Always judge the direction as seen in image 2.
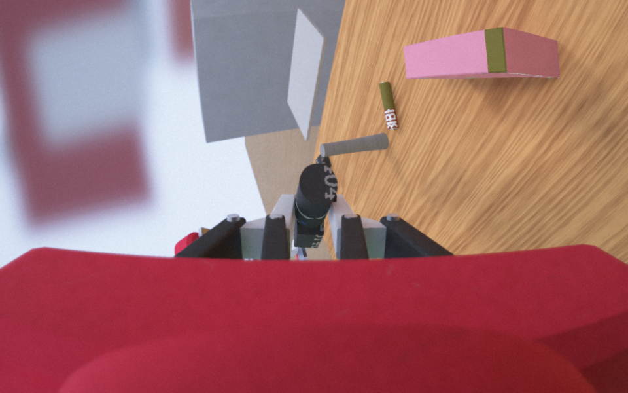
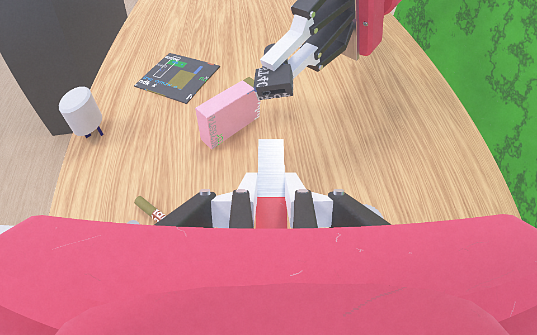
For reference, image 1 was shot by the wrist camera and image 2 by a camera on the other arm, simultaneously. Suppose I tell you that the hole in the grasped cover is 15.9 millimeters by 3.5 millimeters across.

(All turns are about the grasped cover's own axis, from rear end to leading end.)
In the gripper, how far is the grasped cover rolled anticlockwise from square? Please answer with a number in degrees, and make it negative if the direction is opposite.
+0.2
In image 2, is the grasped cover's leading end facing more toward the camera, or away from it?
Toward
